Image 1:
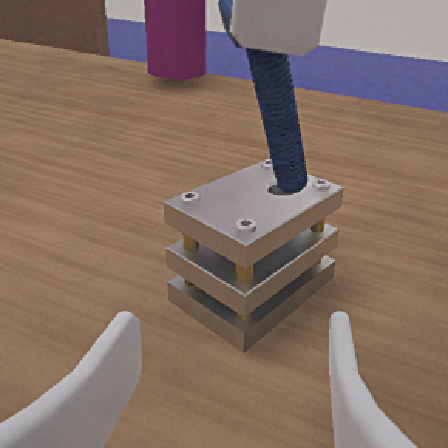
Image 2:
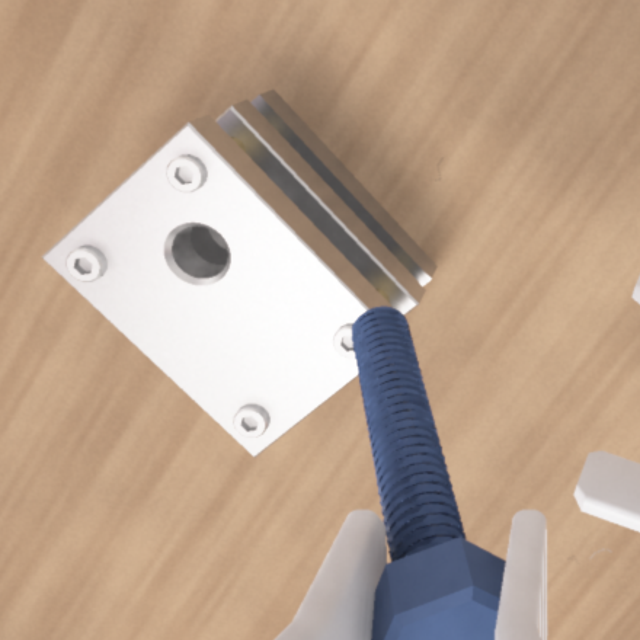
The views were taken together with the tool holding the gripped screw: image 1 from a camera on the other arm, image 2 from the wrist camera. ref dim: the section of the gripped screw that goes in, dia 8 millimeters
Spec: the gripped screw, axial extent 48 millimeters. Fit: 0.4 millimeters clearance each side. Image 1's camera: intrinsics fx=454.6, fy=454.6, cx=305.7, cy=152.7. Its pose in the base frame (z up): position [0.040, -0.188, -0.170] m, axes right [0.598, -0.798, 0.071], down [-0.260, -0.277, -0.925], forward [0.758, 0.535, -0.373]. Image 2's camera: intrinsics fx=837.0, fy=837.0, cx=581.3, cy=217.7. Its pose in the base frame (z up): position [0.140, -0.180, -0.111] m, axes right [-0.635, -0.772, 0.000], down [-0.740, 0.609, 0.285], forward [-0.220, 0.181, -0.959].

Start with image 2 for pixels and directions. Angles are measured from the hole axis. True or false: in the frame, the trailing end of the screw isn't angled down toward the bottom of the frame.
False
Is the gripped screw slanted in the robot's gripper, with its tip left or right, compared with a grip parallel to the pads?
Left
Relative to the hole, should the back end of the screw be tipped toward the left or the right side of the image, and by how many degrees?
Toward the left side, 19 degrees
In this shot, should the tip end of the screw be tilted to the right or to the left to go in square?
It should be tilted to the right.
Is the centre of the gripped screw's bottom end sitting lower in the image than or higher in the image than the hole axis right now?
Lower
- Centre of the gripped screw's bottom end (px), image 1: (292, 182)
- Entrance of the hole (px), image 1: (281, 188)
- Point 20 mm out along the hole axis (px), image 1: (285, 130)
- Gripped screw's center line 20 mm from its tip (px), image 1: (280, 120)
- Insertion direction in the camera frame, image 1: [-0.07, 0.93, 0.37]
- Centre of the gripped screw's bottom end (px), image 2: (379, 327)
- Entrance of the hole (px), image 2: (197, 254)
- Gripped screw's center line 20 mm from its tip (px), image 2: (402, 430)
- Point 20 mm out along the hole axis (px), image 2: (132, 302)
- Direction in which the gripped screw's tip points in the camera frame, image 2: [-0.33, -0.51, 0.80]
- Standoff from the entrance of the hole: 18.1 mm
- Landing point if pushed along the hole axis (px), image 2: (405, 281)
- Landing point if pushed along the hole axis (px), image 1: (288, 244)
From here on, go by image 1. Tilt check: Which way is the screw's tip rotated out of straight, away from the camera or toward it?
The tip is rotated 23° away from the camera.
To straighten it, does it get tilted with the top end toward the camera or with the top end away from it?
Top away
